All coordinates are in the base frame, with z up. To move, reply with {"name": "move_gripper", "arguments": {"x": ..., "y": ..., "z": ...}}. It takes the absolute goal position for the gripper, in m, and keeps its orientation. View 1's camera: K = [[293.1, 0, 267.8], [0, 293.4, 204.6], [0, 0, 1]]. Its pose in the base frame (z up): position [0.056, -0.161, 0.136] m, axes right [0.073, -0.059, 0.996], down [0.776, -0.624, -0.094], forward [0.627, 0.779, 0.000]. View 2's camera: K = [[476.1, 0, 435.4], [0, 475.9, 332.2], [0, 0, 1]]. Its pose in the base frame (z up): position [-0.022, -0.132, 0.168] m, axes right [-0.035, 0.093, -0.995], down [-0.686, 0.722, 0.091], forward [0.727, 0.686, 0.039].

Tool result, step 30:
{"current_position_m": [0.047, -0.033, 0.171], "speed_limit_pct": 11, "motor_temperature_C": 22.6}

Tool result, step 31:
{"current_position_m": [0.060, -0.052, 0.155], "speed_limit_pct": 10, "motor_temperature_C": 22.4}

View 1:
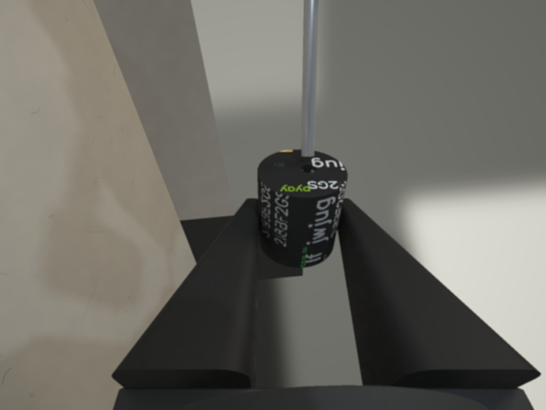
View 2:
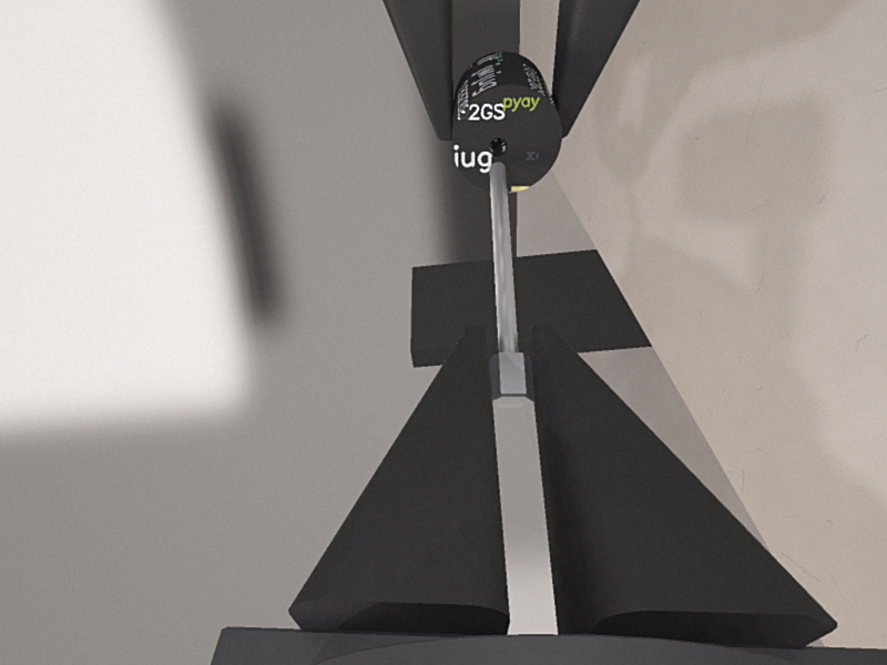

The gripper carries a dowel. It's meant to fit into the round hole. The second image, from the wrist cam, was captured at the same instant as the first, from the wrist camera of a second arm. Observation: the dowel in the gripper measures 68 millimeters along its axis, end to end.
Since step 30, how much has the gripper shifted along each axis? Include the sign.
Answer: [0.013, -0.019, -0.016]
